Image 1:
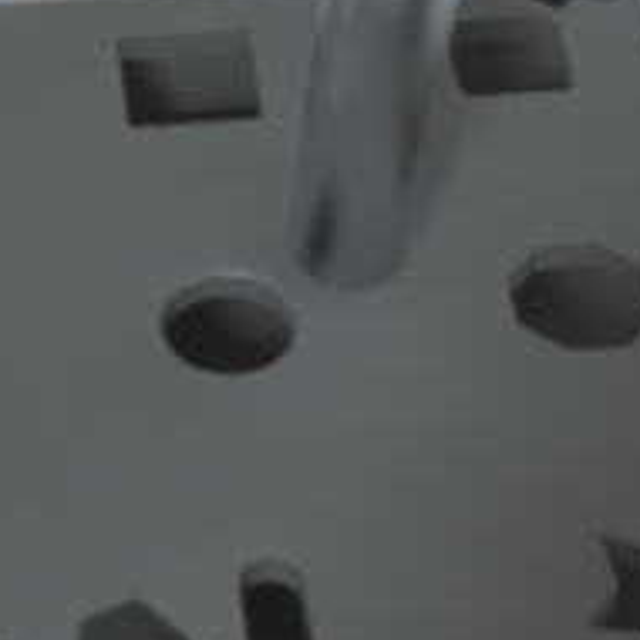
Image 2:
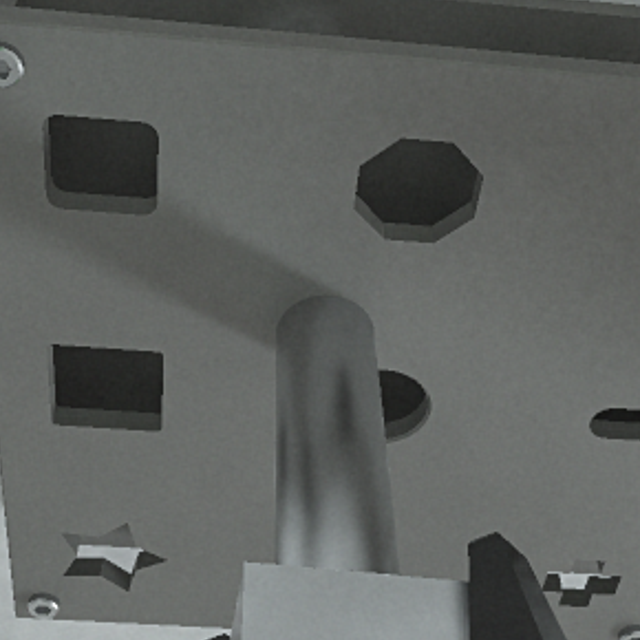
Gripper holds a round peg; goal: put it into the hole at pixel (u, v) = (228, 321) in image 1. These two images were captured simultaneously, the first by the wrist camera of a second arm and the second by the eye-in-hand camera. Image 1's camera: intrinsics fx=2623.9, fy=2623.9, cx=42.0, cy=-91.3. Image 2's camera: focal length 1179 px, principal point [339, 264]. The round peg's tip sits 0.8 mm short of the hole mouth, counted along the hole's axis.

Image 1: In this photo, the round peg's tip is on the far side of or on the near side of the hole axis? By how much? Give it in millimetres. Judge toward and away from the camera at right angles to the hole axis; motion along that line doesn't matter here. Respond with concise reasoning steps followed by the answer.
Image 1: tip at [345, 245], hole at [228, 321]
Image 2: tip at [325, 335], hole at [378, 407]
Let g be the gap along the axis, d the offset away from image 1's camera, and s the offset to the right in image 1
s ≈ 13.0 mm
In image 1 it looks 9.1 mm out along the axis: 0.68 g + 0.73 d - 0.02 s = 9.1
In image 2 it looks -10.8 mm out along the axis: 0.71 g - 0.22 d - 0.66 s = -10.8
Solving: g = 0.7 mm, d = 12.2 mm
=> Far side, 12.2 mm

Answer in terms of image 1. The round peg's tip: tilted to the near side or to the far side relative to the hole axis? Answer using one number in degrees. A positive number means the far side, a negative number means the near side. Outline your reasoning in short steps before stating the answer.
Tip at [345, 245]
30 mm back along its center line: [379, 54]
If it were straight, that would be at [354, 51]
The difference has a component of 1.0 px to the near side
At about 6.06 px/mm, that's 1.0 / 6.06 = 0.2 mm
Its back end leans asin(0.2 / 30) = 0° that way
=> 0

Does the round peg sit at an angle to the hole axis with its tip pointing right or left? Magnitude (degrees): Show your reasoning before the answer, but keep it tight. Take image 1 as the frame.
Tip at [345, 245]
30 mm back along its center line: [379, 54]
If it were straight, that would be at [354, 51]
The difference has a component of 25.0 px right
At about 9.21 px/mm, that's 25.0 / 9.21 = 2.7 mm
Its back end leans asin(2.7 / 30) = 5° that way, so its tip points left
=> Left, 5 degrees
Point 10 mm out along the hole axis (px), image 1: [229, 259]
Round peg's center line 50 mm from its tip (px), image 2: [339, 610]
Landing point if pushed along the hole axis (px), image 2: [325, 331]
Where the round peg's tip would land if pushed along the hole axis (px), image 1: [344, 249]

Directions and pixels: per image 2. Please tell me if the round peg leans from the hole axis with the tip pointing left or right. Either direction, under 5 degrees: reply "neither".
neither

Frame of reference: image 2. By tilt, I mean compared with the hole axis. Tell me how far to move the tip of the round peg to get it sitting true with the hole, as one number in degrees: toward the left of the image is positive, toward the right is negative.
-2°
